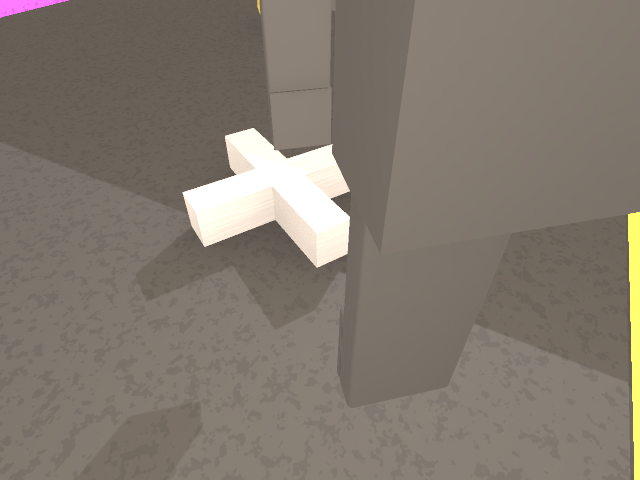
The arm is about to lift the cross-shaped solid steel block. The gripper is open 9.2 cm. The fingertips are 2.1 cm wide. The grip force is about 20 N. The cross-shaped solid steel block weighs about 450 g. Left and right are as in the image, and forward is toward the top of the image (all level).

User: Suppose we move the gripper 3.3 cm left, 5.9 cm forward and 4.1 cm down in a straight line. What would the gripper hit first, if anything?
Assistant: The cross-shaped solid steel block
